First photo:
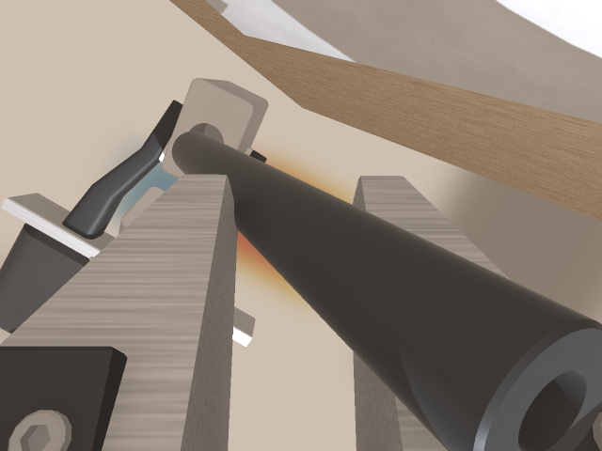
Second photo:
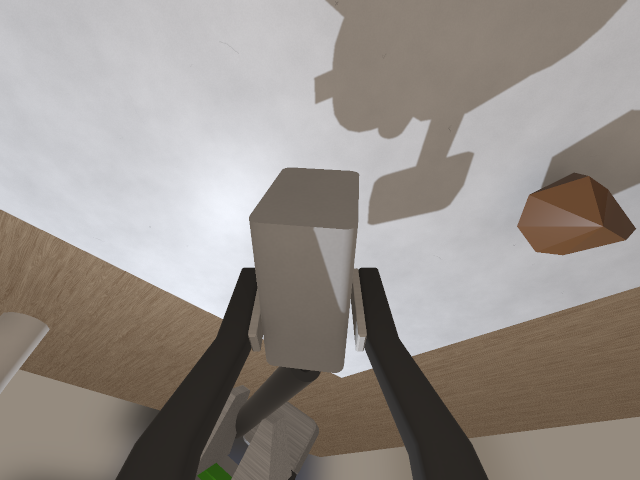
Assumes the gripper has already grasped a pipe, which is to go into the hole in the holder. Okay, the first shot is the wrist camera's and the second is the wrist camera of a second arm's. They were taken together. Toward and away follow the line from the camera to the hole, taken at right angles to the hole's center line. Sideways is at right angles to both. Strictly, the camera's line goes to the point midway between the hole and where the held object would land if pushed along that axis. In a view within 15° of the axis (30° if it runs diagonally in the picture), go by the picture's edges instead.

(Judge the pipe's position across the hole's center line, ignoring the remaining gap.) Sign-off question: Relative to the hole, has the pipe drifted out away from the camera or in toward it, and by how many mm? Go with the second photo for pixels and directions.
Out away from the camera, 0.6 mm

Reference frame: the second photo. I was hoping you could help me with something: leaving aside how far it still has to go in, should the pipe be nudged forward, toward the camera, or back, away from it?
forward

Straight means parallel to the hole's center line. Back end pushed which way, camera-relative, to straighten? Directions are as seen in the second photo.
Toward the camera.

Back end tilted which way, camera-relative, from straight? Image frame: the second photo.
Away from the camera.

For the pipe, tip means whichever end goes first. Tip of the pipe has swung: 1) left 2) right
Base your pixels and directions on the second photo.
2

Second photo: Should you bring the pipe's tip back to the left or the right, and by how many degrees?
The left, 22.4°

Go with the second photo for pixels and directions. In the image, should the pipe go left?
No

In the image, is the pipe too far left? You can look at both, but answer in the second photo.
Yes
